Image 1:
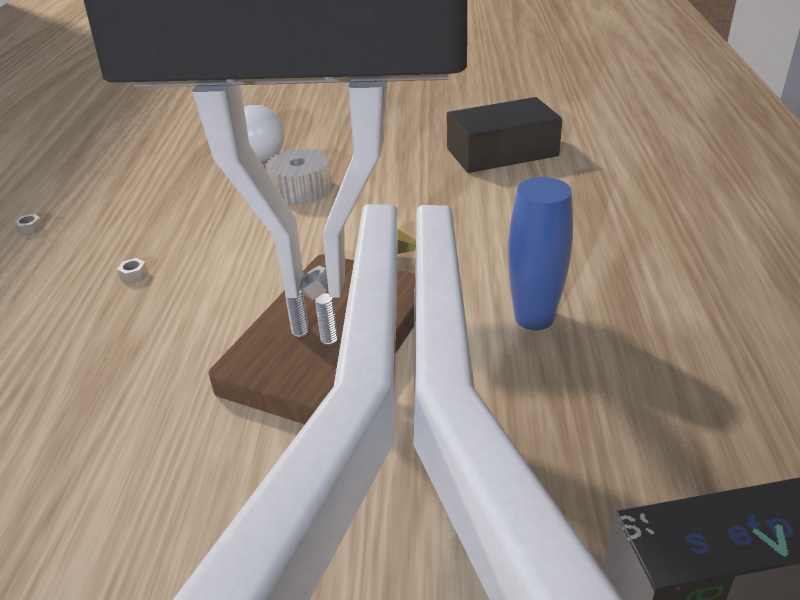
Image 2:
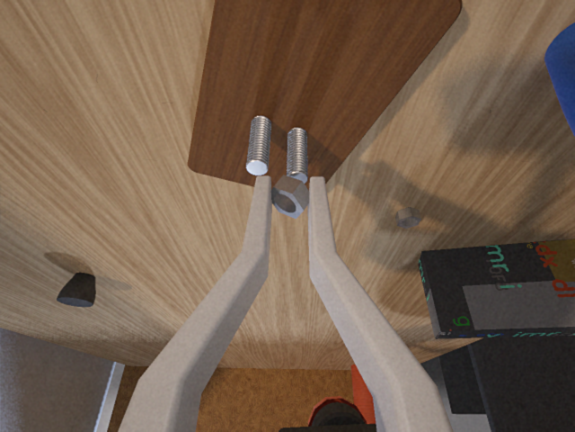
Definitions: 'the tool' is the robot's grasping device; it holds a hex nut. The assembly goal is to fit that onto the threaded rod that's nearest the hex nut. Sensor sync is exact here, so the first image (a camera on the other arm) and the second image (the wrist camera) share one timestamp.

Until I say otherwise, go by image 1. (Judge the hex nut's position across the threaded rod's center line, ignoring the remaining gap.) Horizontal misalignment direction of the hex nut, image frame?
left
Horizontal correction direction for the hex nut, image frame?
right
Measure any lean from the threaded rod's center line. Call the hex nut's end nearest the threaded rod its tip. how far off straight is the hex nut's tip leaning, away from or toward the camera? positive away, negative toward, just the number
-10°
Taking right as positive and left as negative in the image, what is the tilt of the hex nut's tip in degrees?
29°
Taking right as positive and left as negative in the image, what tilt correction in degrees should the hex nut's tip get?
-29°
